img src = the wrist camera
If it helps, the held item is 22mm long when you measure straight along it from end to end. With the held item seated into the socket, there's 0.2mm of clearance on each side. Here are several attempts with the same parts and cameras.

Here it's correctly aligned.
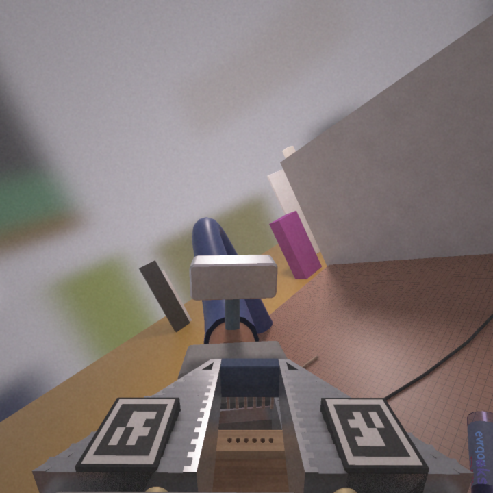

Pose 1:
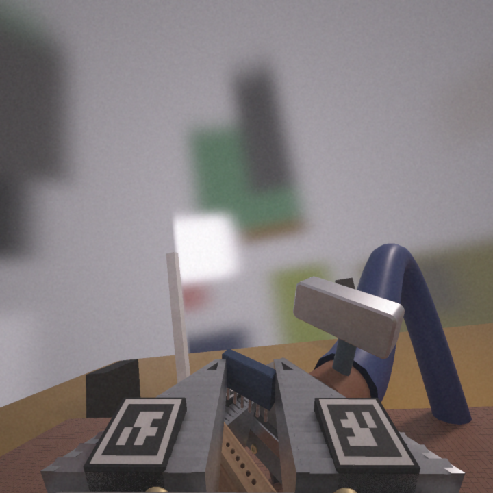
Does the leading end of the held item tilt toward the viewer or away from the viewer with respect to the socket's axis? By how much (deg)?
0 deg

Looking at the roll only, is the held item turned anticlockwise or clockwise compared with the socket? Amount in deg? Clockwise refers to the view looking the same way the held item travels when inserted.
anticlockwise, 19 deg

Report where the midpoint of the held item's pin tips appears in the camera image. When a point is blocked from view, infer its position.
[245, 408]

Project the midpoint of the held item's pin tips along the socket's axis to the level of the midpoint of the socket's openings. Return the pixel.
[243, 458]

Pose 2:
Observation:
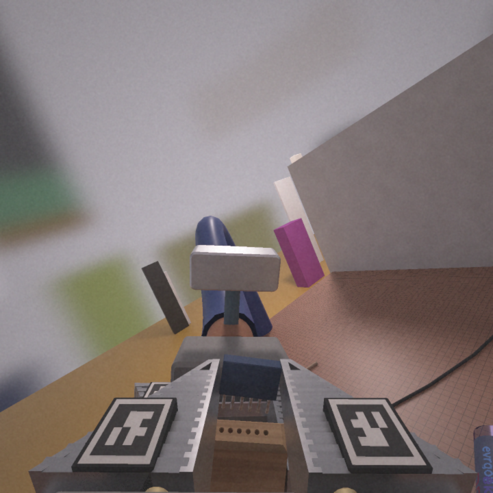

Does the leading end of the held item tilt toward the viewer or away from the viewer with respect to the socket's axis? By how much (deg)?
toward, 3 deg

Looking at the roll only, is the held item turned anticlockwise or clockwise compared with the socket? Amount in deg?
anticlockwise, 2 deg

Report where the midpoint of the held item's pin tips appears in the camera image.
[244, 409]

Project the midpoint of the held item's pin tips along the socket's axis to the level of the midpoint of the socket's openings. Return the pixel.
[244, 424]

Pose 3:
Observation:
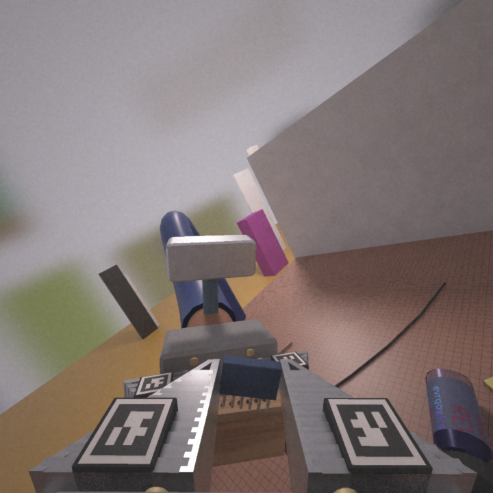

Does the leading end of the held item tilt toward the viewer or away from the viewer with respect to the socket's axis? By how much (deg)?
toward, 1 deg

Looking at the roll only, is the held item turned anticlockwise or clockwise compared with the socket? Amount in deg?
clockwise, 8 deg

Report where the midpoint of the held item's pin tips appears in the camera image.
[245, 408]

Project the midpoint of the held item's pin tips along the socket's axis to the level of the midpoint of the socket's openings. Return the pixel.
[245, 410]

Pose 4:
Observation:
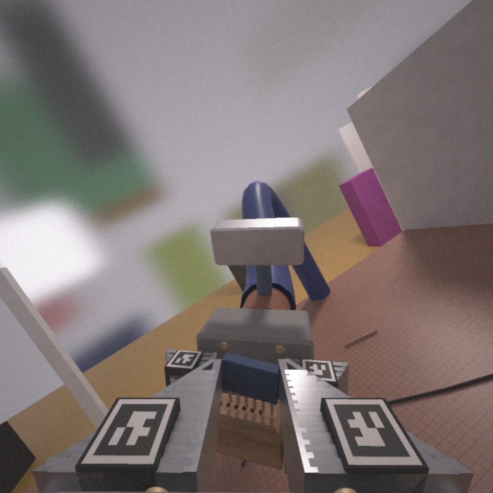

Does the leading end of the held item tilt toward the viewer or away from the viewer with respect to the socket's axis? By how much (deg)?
toward, 6 deg

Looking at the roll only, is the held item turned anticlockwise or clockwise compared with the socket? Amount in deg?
clockwise, 3 deg

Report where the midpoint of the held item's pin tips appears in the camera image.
[250, 407]

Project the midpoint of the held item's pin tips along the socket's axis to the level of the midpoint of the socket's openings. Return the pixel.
[250, 409]

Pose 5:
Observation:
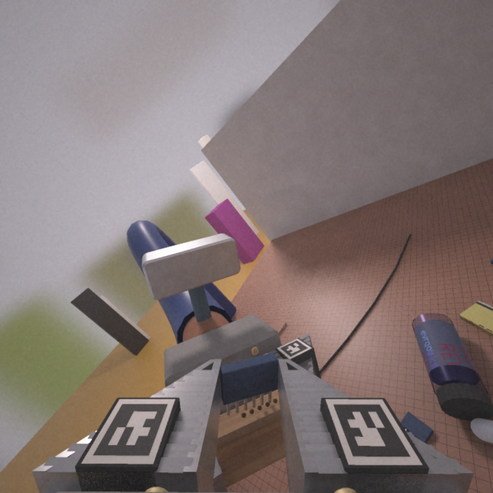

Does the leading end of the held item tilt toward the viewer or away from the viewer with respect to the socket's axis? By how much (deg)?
toward, 2 deg

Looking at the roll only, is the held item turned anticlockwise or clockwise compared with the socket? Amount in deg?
anticlockwise, 1 deg

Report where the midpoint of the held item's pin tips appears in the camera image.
[249, 407]

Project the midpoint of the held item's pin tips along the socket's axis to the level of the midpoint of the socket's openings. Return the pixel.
[251, 412]

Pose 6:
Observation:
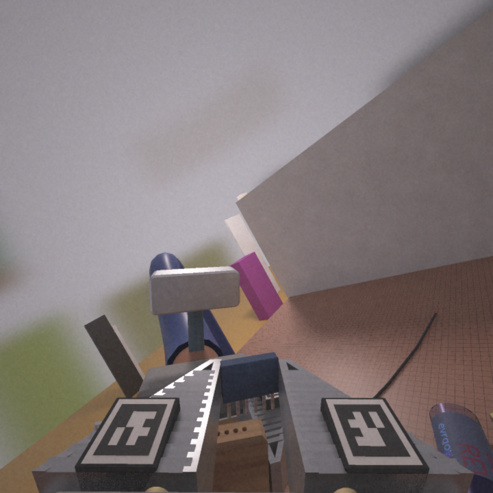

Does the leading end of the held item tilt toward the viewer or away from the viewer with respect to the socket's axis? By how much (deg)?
0 deg

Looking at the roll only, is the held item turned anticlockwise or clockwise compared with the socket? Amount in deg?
anticlockwise, 4 deg

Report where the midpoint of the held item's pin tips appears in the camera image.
[251, 412]

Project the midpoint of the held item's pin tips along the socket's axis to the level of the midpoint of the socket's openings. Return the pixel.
[252, 430]

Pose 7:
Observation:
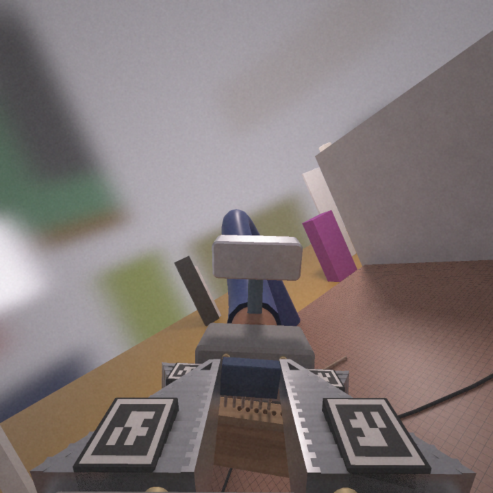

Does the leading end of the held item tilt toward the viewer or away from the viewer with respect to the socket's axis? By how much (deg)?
0 deg

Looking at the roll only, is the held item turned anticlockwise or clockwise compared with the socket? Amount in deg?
anticlockwise, 8 deg

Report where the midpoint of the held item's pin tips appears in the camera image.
[246, 407]

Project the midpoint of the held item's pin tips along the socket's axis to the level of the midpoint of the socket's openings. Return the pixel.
[247, 410]
